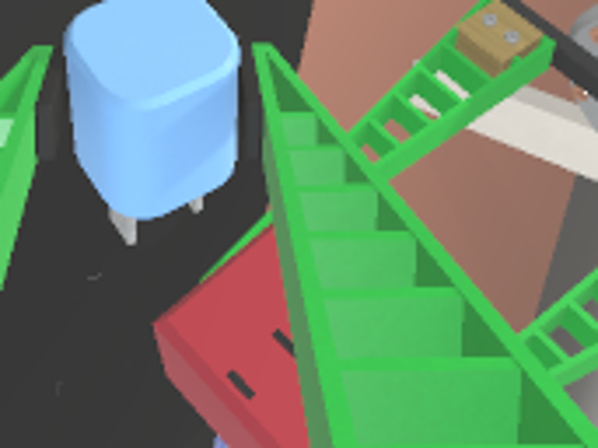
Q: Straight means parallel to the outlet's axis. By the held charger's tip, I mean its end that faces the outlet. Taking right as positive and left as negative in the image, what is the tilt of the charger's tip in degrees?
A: -6°
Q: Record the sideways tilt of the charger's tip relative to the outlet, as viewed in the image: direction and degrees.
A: Left, 6°
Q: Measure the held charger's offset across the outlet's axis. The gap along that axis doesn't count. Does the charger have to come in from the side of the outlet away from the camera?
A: Yes
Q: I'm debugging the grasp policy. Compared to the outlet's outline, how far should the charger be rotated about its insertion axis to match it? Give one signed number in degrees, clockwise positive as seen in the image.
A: -9°
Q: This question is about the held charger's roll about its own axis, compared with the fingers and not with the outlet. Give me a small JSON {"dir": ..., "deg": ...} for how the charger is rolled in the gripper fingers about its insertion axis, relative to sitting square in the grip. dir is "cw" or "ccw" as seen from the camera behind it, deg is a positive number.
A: {"dir": "ccw", "deg": 30}
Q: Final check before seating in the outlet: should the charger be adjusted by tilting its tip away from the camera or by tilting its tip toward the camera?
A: It should be adjusted by tilting its tip 5° away from the camera.
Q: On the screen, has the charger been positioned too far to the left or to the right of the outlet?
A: It has been positioned too far to the left.
